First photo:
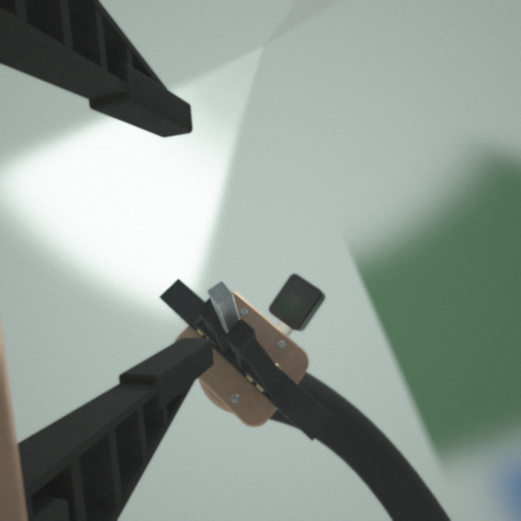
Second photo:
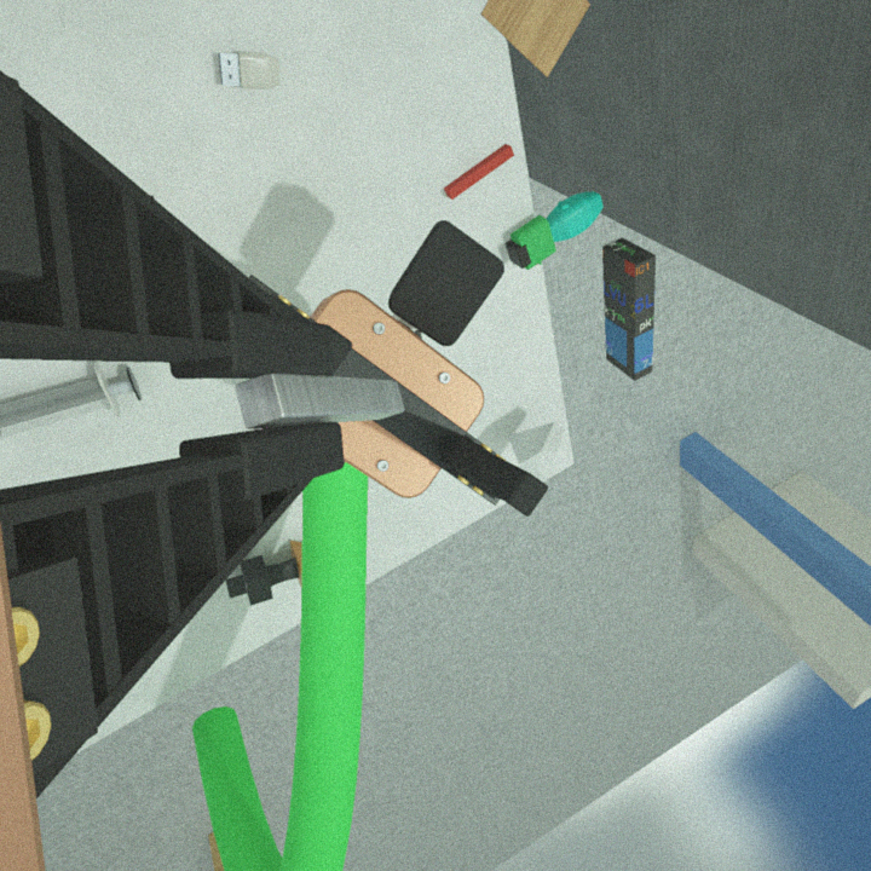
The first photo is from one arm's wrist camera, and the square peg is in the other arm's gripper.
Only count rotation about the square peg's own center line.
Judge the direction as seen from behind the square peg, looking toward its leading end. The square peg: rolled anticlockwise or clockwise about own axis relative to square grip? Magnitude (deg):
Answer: Anticlockwise, 13 degrees
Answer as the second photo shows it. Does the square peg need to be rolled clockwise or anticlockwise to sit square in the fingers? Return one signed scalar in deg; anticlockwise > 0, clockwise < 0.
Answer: -13
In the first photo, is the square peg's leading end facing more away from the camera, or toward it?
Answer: Toward
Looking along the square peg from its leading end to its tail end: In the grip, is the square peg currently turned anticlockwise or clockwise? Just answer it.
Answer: Clockwise
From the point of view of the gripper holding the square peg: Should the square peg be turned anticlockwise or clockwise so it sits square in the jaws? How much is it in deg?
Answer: Clockwise, 13 degrees
